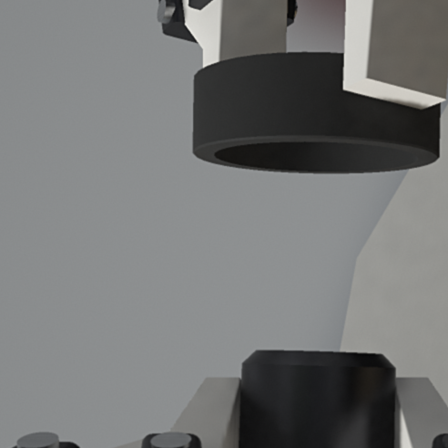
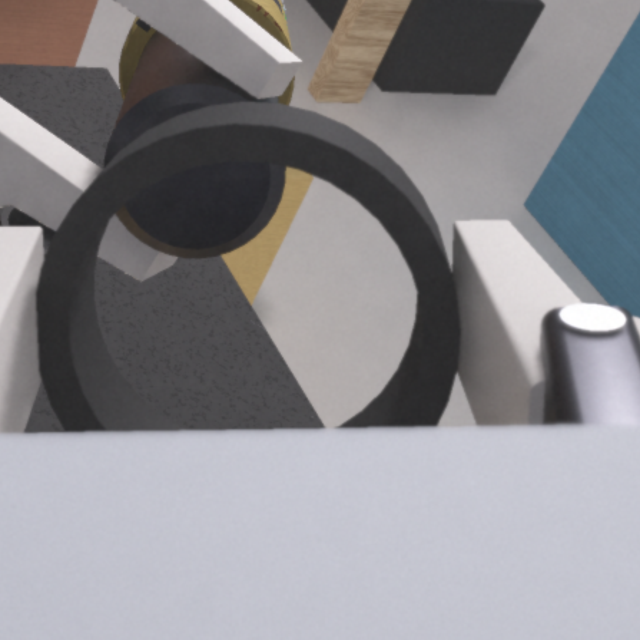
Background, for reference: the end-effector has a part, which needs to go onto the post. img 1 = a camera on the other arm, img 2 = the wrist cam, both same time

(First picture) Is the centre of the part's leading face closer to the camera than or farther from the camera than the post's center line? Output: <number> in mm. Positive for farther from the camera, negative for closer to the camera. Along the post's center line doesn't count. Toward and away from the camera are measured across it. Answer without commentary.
8

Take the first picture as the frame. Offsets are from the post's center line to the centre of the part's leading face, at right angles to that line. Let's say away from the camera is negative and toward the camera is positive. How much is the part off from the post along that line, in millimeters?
-8 mm

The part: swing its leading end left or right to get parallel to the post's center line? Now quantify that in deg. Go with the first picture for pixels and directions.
1° left

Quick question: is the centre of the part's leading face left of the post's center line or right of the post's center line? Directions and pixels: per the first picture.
Left

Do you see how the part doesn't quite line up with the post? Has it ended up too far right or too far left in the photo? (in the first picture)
It's ended up too far left.

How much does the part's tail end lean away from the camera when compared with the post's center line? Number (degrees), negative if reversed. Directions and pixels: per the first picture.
-6

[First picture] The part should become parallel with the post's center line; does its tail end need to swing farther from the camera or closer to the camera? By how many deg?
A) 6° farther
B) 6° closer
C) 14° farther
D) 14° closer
A
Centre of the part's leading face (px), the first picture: [315, 158]
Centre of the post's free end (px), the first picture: [319, 352]
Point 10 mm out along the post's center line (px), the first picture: [321, 285]
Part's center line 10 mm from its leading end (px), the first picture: [317, 96]
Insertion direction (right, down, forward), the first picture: [-0.03, 1.00, -0.09]
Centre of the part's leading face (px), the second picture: [254, 294]
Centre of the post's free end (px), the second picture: [194, 177]
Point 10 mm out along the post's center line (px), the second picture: [191, 202]
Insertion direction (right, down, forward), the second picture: [-0.01, -0.25, 0.97]
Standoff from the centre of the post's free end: 31 mm
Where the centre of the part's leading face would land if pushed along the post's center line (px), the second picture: [251, 198]
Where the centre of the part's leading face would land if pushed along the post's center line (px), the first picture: [309, 352]

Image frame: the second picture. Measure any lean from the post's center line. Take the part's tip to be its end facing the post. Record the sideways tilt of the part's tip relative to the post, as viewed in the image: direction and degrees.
Right, 5°
